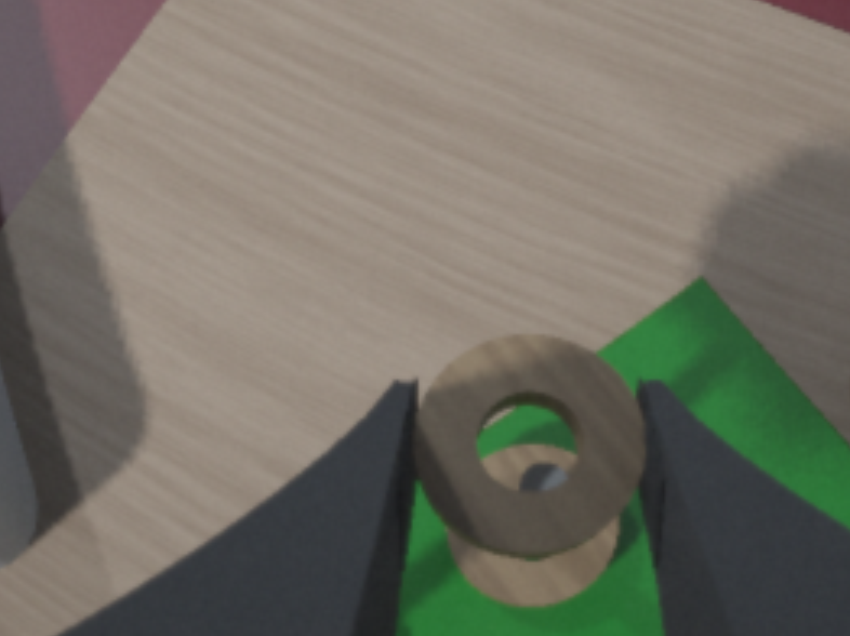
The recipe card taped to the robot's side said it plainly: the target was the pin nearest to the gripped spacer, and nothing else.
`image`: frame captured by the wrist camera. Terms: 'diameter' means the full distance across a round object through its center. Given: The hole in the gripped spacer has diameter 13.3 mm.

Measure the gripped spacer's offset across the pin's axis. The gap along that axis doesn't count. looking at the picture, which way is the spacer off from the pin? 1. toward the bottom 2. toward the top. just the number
2

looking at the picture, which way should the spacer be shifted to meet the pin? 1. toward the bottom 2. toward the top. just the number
1

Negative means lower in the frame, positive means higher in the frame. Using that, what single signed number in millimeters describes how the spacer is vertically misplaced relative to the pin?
+3.9 mm

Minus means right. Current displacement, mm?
2.4 mm

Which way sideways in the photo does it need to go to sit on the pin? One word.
right

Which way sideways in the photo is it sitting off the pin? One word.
left
